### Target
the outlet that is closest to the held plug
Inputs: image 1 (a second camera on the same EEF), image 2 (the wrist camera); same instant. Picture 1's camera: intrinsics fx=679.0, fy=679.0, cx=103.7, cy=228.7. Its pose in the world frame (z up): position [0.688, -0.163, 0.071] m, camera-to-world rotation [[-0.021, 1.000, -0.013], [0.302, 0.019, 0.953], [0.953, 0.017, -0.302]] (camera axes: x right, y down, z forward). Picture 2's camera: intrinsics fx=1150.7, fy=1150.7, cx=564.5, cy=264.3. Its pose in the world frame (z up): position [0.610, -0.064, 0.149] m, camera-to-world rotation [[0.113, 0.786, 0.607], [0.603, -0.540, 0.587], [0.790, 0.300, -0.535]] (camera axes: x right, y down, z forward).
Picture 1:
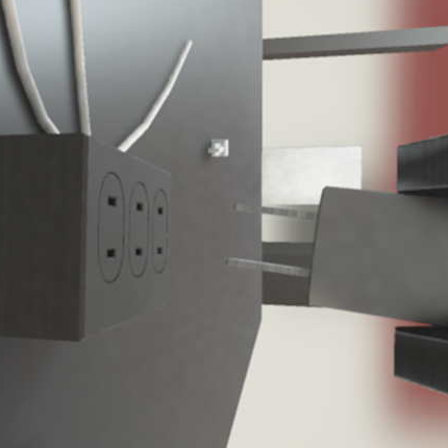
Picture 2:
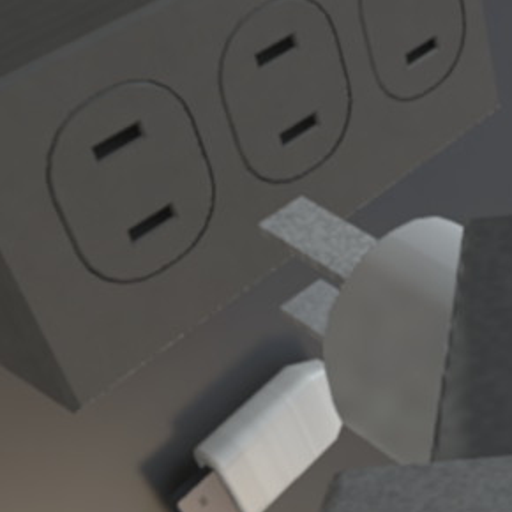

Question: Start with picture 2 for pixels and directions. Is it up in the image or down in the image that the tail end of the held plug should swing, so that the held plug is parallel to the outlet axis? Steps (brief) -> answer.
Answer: Tip at [289, 256]
20 mm back along its center line: [410, 332]
If it were straight, that would be at [413, 311]
The difference has a component of 19.8 px down in the image
At about 9.38 px/mm, that's 19.8 / 9.38 = 2.1 mm
Its tail end leans asin(2.1 / 20) = 6° that way, so its tip points up in the image
Answer: Up
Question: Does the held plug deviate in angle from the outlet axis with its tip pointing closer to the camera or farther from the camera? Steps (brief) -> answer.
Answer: Tip at [289, 256]
20 mm back along its center line: [410, 332]
If it were straight, that would be at [413, 311]
The difference has a component of 7.1 px farther from the camera
At about 5.81 px/mm, that's 7.1 / 5.81 = 1.2 mm
Its tail end leans asin(1.2 / 20) = 3° that way, so its tip points closer to the camera
Answer: Closer
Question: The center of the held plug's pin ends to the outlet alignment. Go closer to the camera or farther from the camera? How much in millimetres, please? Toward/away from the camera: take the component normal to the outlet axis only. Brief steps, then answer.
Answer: Picture 2: tip at [289, 256], outlet at [136, 184]
Picture 1: tip at [232, 234], outlet at [111, 227]
Let g be the gap along the axis, d the offset away from picture 2's camera, and s the offset downward in picture 2
s ≈ 0.4 mm
In picture 2 it looks 18.4 mm out along the axis: 0.61 g + 0.8 d = 18.4
In picture 1 it looks 27.9 mm out along the axis: 0.96 g + 0.18 d - 0.23 s = 27.9
Solving: g = 29.0 mm, d = 0.9 mm
Answer: 0.9 mm closer
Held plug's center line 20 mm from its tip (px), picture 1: [322, 246]
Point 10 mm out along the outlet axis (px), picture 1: [151, 228]
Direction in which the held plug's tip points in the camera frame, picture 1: [-0.93, -0.13, 0.34]
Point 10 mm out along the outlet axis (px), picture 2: [184, 205]
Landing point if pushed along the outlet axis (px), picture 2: [141, 189]
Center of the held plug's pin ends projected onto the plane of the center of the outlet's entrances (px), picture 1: [112, 231]
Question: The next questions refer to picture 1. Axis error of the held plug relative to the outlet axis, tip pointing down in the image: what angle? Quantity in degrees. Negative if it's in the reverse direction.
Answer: -6
